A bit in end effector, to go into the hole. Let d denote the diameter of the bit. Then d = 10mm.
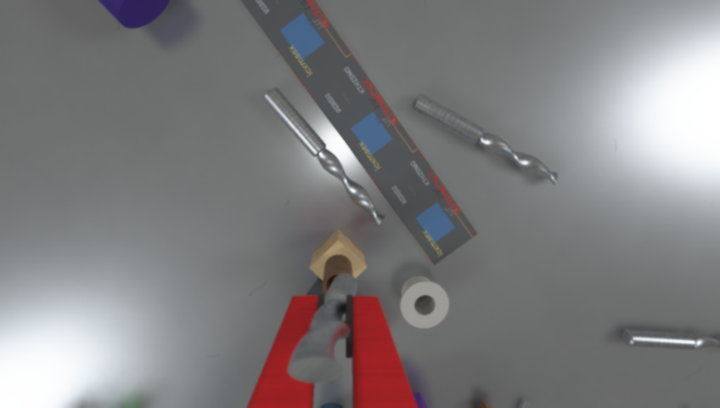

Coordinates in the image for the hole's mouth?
[338, 285]
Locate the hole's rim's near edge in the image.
[337, 274]
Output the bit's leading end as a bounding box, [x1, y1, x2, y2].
[335, 275, 354, 294]
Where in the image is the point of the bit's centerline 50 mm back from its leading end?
[335, 312]
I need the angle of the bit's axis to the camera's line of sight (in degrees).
9°
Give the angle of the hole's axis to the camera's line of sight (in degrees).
20°
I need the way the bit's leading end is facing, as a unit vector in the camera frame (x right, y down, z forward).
[0.01, 0.04, 1.00]
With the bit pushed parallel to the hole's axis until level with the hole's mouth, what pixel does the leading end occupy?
[344, 271]
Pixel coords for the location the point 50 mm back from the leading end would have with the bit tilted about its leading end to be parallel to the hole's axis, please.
[347, 345]
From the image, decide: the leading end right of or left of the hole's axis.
Right
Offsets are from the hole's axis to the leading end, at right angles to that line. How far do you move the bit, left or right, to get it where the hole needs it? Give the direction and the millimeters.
3.0 mm left
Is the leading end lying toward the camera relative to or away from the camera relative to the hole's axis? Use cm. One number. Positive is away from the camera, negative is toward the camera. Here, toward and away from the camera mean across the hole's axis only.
-0.68
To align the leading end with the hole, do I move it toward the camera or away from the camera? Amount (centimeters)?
Away, 0.68 cm
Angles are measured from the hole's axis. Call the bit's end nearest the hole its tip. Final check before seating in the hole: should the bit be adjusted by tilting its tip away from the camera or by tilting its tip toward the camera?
It should be adjusted by tilting its tip 11° toward the camera.
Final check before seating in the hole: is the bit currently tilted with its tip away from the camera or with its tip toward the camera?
It is tilted with its tip 11° away from the camera.
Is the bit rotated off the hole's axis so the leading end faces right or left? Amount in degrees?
Right, 4°
